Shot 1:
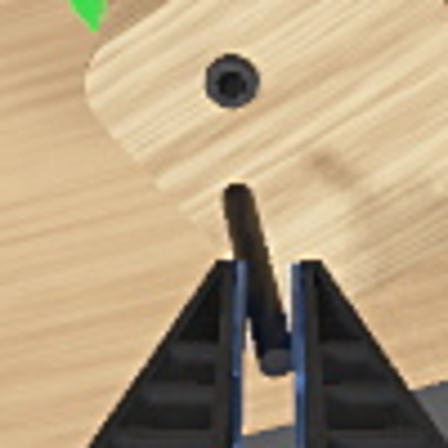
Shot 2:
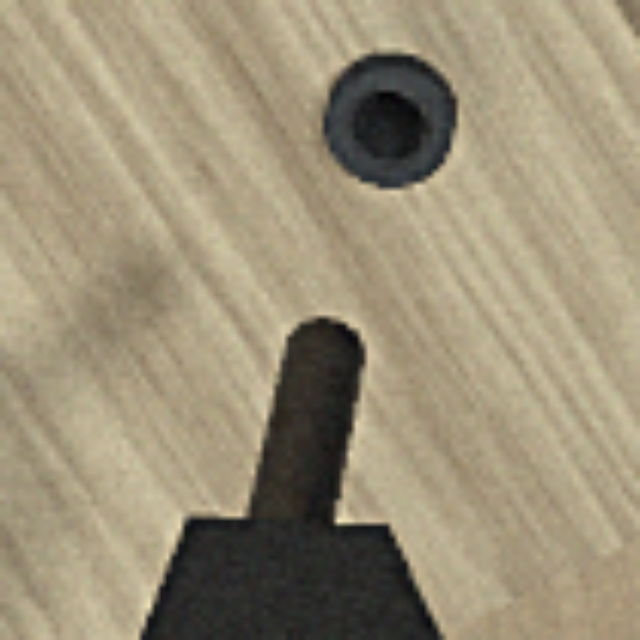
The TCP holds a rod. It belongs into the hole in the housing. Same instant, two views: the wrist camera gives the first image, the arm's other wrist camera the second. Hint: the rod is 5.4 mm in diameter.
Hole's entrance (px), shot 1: [231, 86]
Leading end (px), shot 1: [237, 196]
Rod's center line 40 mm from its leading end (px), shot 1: [277, 363]
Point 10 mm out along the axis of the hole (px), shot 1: [230, 114]
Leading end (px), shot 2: [325, 351]
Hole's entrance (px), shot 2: [388, 129]
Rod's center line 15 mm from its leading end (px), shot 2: [295, 496]
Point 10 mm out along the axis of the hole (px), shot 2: [374, 180]
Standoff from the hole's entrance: 35 mm
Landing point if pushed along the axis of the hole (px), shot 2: [378, 149]
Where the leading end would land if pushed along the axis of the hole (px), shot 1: [241, 89]
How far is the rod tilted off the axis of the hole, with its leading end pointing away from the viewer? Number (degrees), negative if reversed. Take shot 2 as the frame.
-8.8
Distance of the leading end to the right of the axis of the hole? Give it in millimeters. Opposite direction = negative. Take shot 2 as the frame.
0
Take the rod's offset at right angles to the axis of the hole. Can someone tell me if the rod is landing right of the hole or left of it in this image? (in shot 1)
It's landing right of it.
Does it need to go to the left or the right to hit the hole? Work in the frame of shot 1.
left
